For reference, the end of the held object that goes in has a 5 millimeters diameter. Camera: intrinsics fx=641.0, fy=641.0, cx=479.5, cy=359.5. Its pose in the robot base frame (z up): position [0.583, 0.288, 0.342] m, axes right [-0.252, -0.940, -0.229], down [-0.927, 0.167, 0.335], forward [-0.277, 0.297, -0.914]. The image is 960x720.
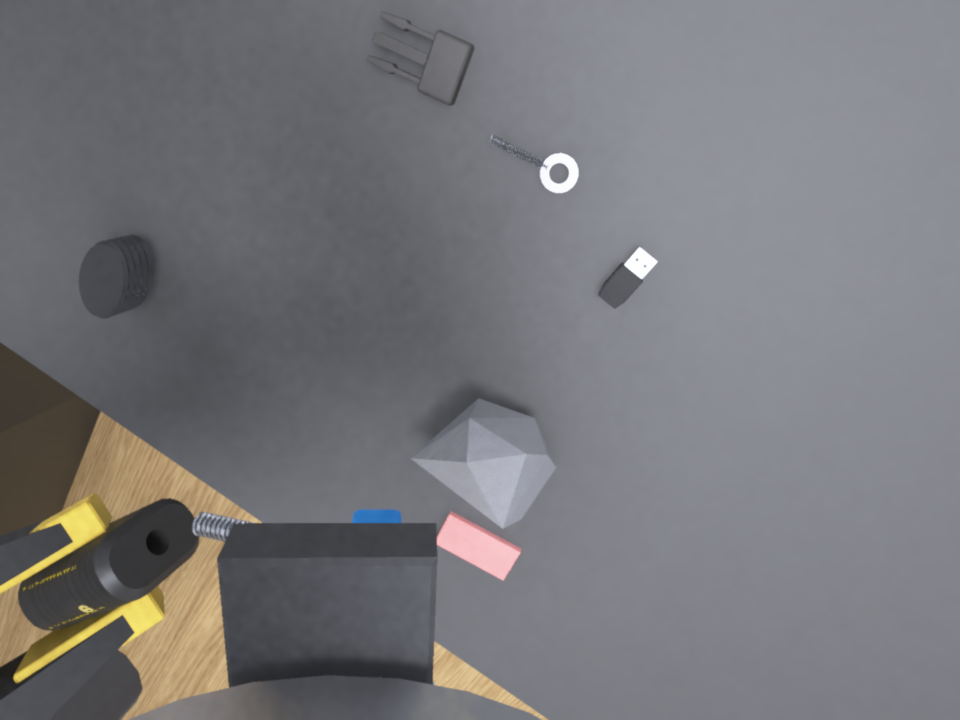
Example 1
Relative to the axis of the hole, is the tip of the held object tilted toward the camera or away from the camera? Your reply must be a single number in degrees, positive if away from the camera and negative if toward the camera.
-9
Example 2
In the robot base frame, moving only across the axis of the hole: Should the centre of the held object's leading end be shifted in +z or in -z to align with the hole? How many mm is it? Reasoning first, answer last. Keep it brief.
Move down in the image ≈ 0.2 mm, along [-0.93, -0.24, 0.27]
Move away from the camera ≈ -1.1 mm, along [-0.26, -0.09, -0.96]
z: 0.2 × 0.27 + -1.1 × -0.96 = 1.1 mm
Final answer: +z, 1.1 mm
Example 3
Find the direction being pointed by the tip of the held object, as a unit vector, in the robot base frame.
[0.30, 0.95, -0.03]
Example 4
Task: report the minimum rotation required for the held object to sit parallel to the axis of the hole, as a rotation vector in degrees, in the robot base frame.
[1, 1, 32]
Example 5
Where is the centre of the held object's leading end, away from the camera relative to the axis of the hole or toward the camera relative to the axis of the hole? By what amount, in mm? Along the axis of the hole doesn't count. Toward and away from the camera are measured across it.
Away, 1.1 mm
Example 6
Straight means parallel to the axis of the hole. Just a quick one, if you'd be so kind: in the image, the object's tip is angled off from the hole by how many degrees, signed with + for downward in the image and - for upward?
-31°
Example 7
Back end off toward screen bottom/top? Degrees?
Toward screen bottom, 31°
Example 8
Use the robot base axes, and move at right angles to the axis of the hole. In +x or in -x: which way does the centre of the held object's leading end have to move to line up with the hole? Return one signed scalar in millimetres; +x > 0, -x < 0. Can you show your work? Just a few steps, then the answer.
Move down in the image ≈ 0.2 mm, along [-0.93, -0.24, 0.27]
Move away from the camera ≈ -1.1 mm, along [-0.26, -0.09, -0.96]
x: 0.2 × -0.93 + -1.1 × -0.26 = 0.1 mm
Final answer: +0.1
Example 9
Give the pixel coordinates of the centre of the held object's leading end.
(199, 523)
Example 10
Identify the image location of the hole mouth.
(157, 542)
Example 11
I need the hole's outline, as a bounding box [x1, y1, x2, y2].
[145, 529, 169, 555]
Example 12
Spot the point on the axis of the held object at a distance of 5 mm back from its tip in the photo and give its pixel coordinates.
(221, 528)
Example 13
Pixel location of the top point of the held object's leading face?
(200, 511)
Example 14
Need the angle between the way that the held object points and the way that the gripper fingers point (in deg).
70°
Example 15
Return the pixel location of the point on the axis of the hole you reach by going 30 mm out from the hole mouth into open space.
(260, 498)
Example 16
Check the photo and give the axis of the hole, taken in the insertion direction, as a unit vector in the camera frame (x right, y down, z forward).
[-0.84, 0.39, 0.37]
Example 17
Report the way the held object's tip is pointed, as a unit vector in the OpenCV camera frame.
[-0.97, -0.13, 0.23]
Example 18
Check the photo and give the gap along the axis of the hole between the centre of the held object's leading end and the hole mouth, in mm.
11.8 mm
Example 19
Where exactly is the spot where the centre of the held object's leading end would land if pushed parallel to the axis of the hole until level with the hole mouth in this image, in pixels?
(161, 539)
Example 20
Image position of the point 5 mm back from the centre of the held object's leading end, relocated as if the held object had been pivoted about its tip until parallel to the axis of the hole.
(216, 516)
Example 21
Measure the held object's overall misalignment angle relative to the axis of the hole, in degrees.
32°
